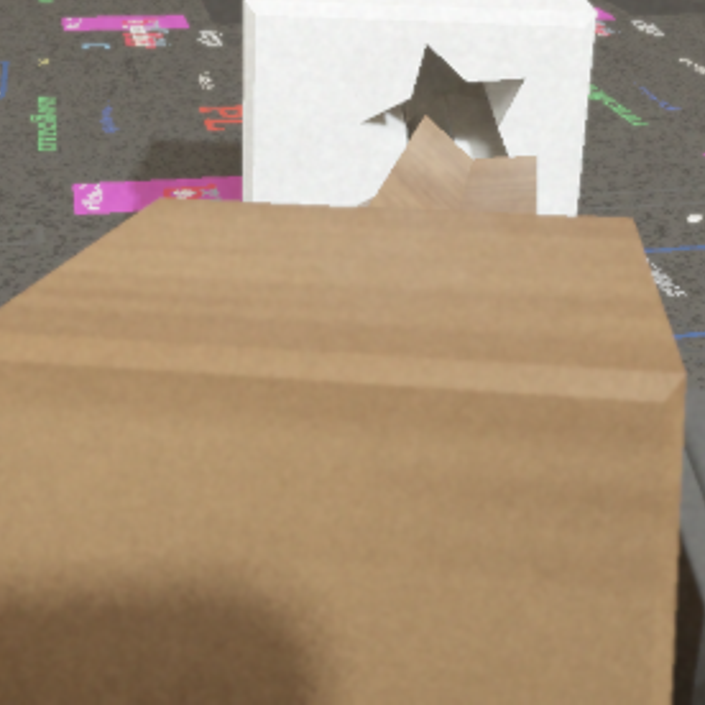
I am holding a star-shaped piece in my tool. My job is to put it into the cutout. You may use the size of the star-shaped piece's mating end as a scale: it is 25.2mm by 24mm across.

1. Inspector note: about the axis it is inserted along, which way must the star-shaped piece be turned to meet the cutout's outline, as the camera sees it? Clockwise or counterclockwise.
clockwise
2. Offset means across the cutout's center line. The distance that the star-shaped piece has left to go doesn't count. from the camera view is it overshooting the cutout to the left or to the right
to the left
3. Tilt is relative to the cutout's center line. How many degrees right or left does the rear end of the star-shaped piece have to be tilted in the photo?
6° right.
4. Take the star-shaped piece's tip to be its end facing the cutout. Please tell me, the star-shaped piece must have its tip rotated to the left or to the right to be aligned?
To the left.
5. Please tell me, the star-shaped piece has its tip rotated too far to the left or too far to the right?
Too far to the right.
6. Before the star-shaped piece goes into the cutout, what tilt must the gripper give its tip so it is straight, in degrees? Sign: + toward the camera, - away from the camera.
+12°
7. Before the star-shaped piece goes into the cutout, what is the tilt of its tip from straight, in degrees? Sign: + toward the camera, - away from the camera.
-12°
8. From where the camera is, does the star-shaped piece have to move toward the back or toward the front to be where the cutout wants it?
front
